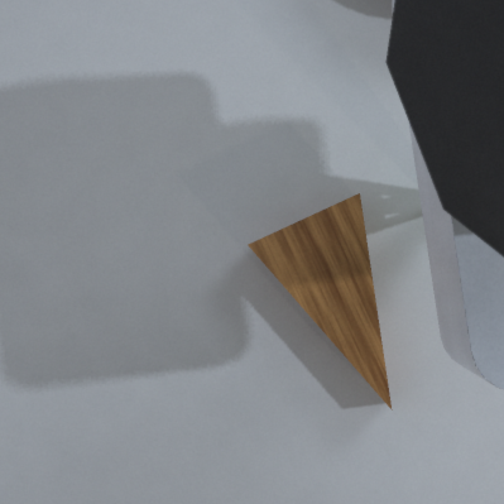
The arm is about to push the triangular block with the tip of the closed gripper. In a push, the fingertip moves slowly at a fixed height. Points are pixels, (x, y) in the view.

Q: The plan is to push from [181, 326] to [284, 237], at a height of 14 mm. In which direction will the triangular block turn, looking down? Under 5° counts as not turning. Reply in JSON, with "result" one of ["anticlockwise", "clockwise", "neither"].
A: {"result": "clockwise"}
